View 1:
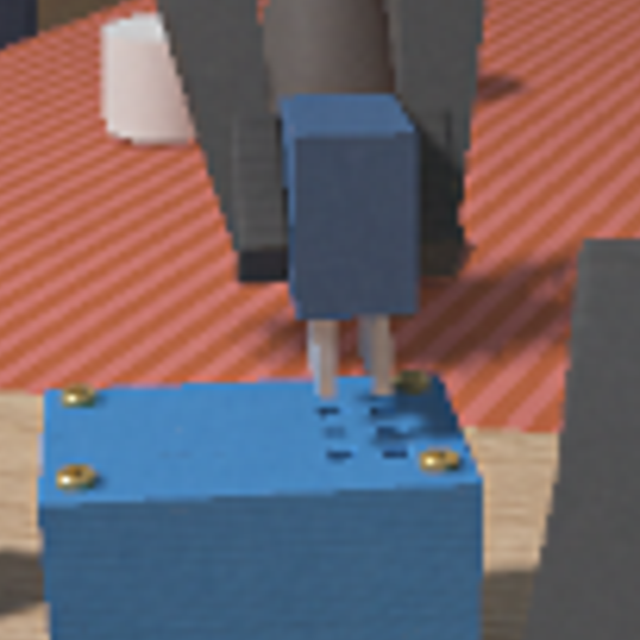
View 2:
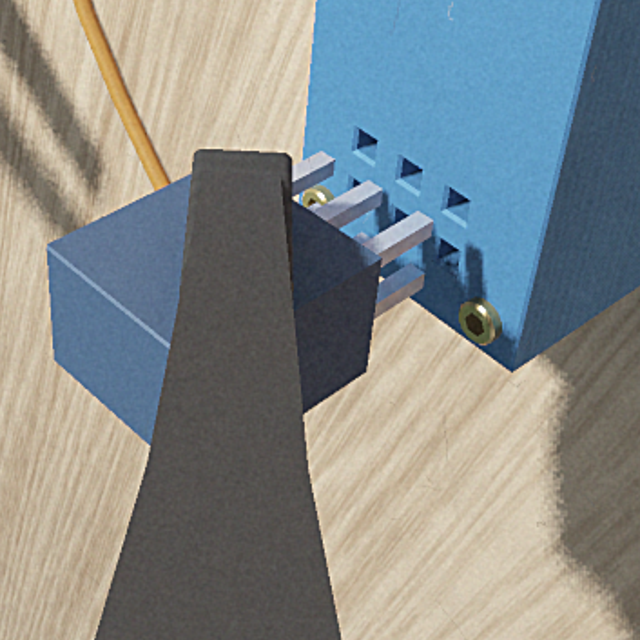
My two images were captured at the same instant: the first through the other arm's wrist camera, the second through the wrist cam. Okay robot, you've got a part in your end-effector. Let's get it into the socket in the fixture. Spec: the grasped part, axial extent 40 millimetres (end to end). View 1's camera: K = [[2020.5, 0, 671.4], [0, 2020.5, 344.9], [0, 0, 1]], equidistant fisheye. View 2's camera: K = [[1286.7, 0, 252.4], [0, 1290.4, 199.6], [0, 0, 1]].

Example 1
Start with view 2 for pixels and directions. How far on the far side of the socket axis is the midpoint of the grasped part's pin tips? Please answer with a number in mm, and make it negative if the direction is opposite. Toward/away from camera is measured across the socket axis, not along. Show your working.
View 2: tip at (371, 218), socket at (405, 200)
View 1: tip at (347, 374), socket at (363, 429)
Let g be the gap along the axis, d the offset away from view 2's camera, and s the offset downward in view 2
s ≈ 0.0 mm
In view 2 it looks 4.7 mm out along the axis: 0.78 g + 0.63 d = 4.7
In view 1 it looks 8.2 mm out along the axis: 0.91 g - 0.22 d + 0.34 s = 8.2
Solving: g = 8.3 mm, d = -2.8 mm
So: -2.8
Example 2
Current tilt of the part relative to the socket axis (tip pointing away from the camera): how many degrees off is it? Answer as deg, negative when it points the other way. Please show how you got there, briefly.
If it were straight, the part would be seen about 53° from end-on
It's seen about 51° from end-on
Its rear end leans 53 - 51 = 2° closer to the camera, so its tip points farther from the camera
So: +2
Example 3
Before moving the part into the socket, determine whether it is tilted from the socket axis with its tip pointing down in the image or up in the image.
up
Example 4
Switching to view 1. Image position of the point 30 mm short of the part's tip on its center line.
(345, 177)
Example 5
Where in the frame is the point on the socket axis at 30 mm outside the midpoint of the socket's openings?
(364, 238)
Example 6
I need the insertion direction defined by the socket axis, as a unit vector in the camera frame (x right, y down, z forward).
[-0.06, 0.93, 0.36]
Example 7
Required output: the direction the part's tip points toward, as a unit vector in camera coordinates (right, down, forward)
[-0.04, 0.94, 0.33]
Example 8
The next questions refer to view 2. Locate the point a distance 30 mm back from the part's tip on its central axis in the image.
(187, 325)
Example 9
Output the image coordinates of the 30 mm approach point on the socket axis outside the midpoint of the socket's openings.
(226, 295)
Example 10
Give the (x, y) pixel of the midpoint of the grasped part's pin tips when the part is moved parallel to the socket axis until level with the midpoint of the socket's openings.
(417, 194)
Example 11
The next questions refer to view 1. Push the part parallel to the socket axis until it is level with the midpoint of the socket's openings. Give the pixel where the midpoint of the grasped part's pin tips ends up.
(347, 425)
